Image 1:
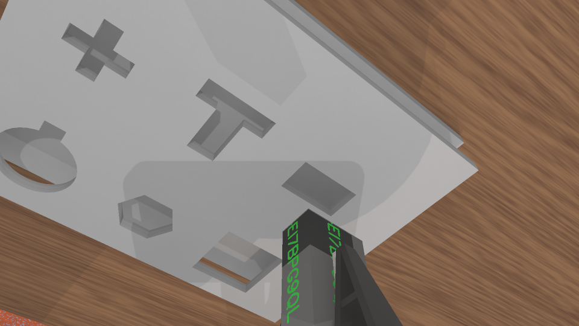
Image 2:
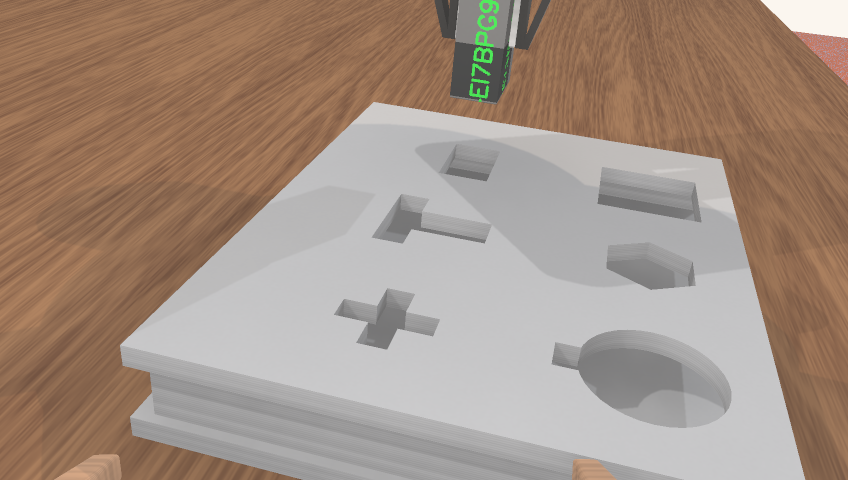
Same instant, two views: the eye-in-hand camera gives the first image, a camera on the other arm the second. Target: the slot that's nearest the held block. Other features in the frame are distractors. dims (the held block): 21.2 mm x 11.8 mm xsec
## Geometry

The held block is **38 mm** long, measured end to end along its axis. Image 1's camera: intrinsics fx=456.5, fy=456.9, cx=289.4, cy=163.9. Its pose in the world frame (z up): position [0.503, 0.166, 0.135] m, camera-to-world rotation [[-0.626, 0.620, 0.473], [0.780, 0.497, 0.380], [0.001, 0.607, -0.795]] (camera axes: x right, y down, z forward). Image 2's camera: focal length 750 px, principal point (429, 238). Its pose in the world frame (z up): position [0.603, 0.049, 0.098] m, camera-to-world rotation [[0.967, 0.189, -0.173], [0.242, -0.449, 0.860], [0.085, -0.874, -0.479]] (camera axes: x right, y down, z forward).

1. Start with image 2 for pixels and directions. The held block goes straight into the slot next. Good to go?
Yes. It's lined up and straight, so slide it straight in.
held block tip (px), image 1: (322, 235)
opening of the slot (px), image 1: (318, 190)
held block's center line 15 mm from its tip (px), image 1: (325, 276)
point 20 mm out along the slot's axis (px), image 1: (322, 234)
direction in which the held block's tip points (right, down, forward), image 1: [0.00, -0.61, 0.80]
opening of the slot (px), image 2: (470, 161)
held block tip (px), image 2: (480, 89)
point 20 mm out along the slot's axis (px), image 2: (479, 90)
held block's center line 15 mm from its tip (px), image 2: (487, 30)
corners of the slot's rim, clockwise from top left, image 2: (456, 143), (500, 151), (486, 181), (438, 172)
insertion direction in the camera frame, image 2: [-0.08, 0.87, 0.48]
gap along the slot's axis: 20.2 mm
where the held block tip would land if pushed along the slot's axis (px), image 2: (472, 161)
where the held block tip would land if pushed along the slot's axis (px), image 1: (319, 191)
